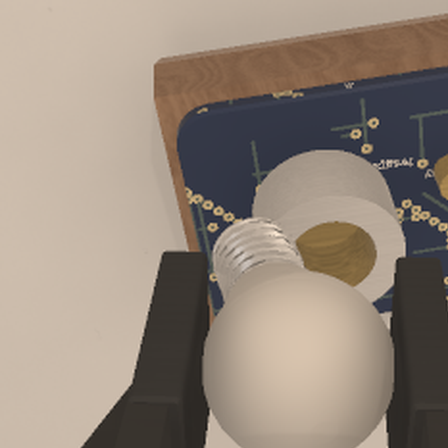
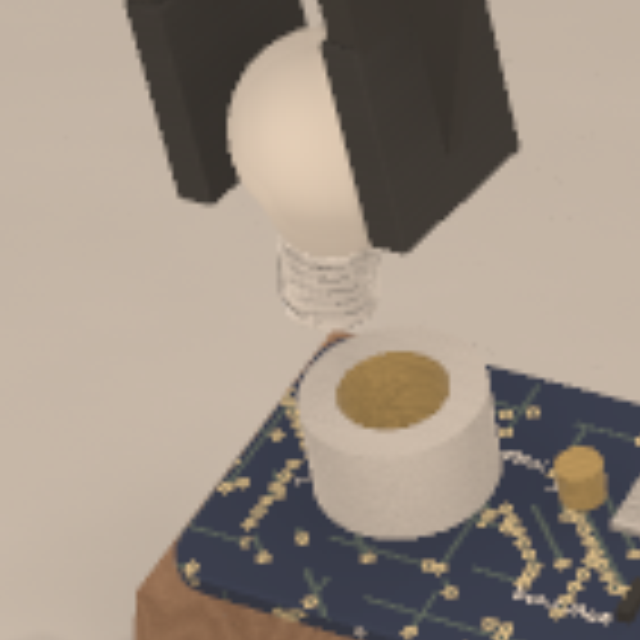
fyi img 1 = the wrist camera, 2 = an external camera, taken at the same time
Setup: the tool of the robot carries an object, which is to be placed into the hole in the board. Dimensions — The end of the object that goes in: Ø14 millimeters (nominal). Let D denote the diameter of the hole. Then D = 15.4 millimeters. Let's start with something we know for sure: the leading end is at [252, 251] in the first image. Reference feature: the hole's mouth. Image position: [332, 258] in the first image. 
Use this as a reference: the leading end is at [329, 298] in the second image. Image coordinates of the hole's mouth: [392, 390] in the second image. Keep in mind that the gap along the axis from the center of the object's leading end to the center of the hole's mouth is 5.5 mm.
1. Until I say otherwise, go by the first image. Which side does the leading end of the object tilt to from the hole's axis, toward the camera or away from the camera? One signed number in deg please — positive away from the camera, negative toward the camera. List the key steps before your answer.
If it were straight, the object would be seen about 36° from end-on
It's seen about 35° from end-on
Its rear end leans 36 - 35 = 1° toward the camera, so its leading end points away from the camera
=> 1
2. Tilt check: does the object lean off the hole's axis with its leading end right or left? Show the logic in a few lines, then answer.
Leading end at [252, 251]
30 mm back along its center line: [297, 365]
If it were straight, that would be at [267, 377]
The difference has a component of 32.0 px right
At about 7.12 px/mm, that's 32.0 / 7.12 = 4.5 mm
Its rear end leans asin(4.5 / 30) = 9° that way, so its leading end points left
=> left
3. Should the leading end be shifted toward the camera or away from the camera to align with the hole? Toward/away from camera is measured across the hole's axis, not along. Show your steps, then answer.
The first image: leading end at [252, 251], hole at [332, 258]
The second image: leading end at [329, 298], hole at [392, 390]
Let g be the gap along the axis, d the offset away from the first image's camera, and s the offset to the right in the first image
s ≈ -13.1 mm
In the first image it looks -3.9 mm out along the axis: 0.61 g + 0.79 d + 0.05 s = -3.9
In the second image it looks 13.6 mm out along the axis: 0.75 g - 0.56 d - 0.37 s = 13.6
Solving: g = 5.5 mm, d = -8.3 mm
=> away
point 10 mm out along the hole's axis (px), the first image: [340, 294]
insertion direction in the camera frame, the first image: [-0.11, -0.61, 0.79]
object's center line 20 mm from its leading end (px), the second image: [330, 188]
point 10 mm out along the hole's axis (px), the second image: [383, 334]
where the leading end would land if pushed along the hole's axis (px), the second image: [335, 329]
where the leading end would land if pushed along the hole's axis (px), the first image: [250, 232]
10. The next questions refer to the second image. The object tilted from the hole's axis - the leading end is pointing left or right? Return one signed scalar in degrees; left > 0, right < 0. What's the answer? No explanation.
8
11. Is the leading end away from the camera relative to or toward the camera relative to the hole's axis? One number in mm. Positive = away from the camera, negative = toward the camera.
14.3
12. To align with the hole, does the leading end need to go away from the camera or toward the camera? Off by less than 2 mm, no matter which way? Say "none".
toward
